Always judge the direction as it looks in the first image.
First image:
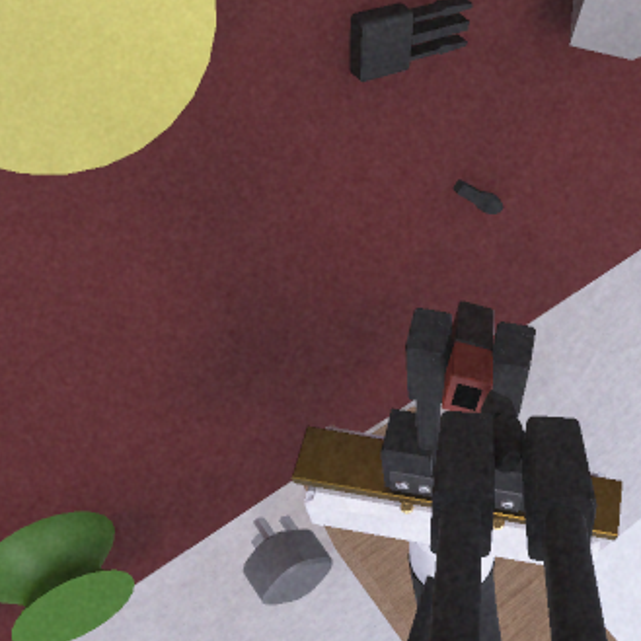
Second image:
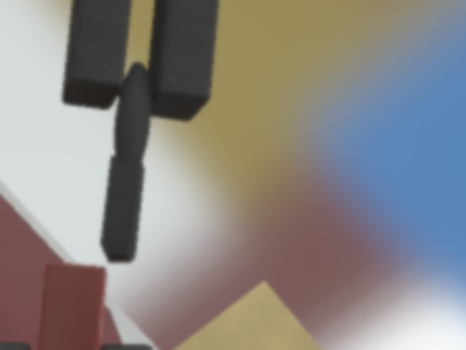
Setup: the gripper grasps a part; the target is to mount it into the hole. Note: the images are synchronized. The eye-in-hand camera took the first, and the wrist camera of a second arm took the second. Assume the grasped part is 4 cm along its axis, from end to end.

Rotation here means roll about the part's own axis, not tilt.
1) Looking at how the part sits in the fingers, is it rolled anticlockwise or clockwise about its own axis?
clockwise
